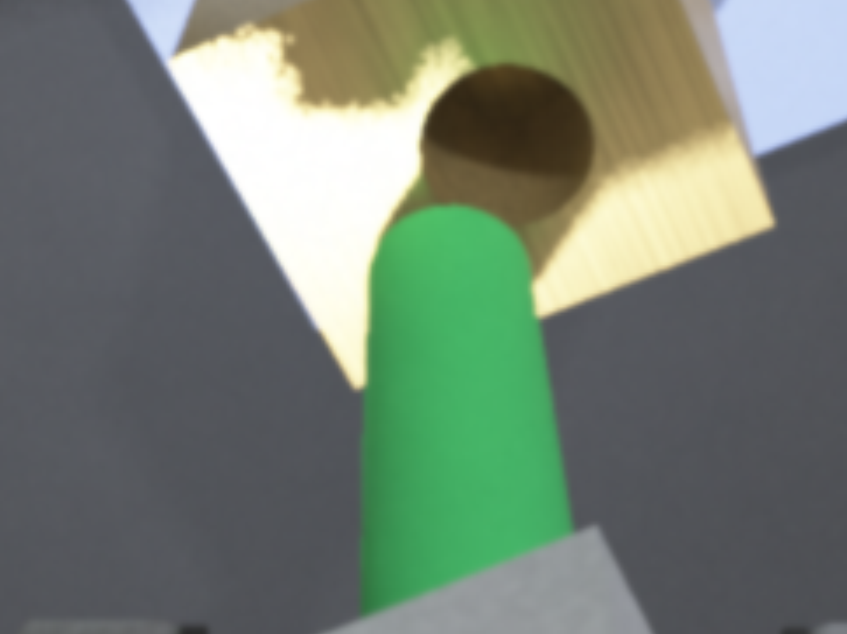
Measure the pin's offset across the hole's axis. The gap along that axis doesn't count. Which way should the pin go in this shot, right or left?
It should go right.

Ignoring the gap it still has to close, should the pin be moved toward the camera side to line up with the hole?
Yes

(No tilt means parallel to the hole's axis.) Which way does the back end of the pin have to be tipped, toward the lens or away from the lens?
Away from the lens

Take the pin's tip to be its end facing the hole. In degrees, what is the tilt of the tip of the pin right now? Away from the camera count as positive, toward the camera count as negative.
+3°

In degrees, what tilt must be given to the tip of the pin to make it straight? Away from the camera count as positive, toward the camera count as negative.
-3°

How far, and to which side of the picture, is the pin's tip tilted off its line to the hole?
3° to the left

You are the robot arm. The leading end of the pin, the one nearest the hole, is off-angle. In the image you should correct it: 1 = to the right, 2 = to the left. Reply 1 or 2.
1
